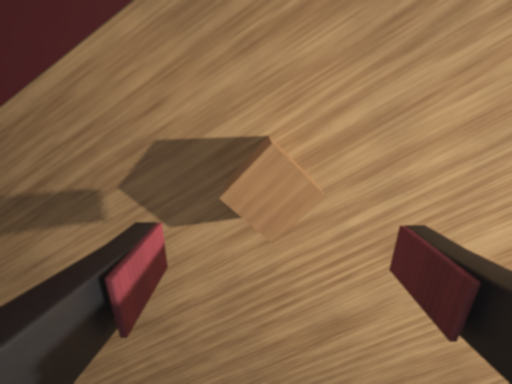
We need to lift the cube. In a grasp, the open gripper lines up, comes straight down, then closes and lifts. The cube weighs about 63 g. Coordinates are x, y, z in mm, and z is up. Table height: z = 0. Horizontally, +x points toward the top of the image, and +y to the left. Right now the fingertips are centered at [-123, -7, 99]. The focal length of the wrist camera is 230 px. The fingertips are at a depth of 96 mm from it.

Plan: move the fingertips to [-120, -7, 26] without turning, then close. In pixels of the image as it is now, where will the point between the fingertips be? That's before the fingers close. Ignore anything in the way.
[270, 186]

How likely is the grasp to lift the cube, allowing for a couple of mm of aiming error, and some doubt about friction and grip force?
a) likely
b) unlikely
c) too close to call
a

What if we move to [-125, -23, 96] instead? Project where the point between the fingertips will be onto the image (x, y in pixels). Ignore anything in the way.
[317, 247]

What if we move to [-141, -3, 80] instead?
[268, 258]

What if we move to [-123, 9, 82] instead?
[243, 227]
